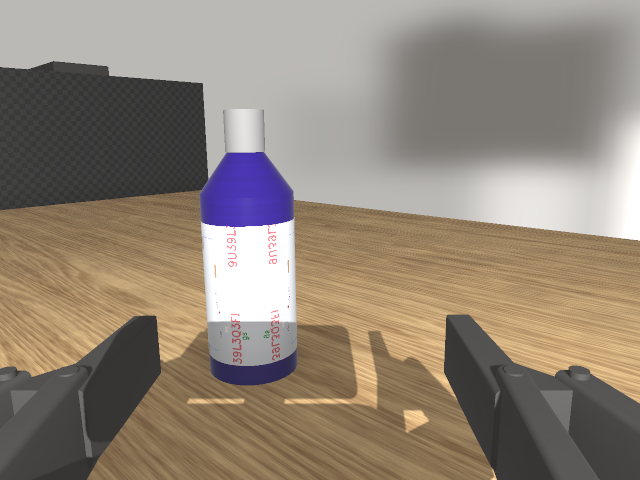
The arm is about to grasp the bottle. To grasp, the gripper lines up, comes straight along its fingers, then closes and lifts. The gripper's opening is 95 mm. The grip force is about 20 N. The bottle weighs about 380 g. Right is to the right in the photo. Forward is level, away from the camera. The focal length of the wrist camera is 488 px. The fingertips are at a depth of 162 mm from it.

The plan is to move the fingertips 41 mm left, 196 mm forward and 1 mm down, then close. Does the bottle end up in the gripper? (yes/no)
yes
